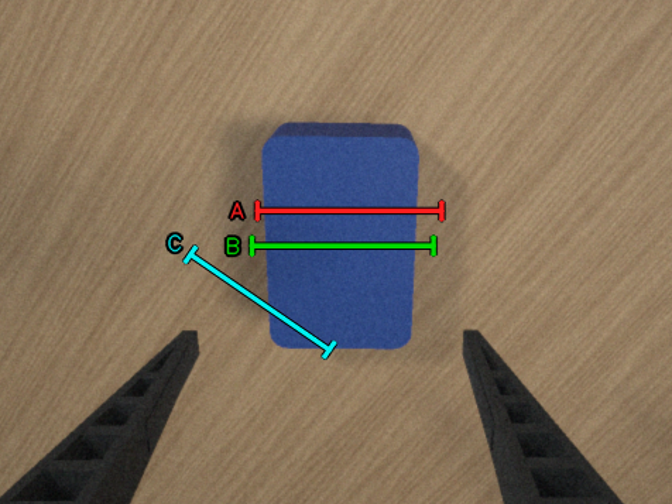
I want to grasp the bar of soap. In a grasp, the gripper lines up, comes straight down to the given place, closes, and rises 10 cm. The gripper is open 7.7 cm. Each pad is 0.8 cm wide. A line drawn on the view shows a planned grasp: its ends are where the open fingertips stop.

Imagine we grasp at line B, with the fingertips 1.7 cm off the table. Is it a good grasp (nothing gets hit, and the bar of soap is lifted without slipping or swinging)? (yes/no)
yes
